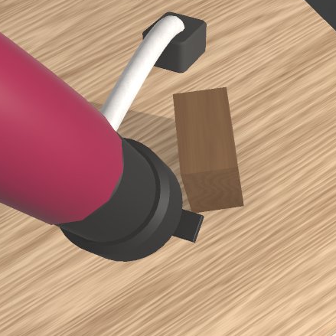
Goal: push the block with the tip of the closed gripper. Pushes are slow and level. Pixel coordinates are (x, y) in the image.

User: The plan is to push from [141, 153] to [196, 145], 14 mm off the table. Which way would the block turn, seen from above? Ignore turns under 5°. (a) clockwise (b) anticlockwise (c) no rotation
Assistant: a
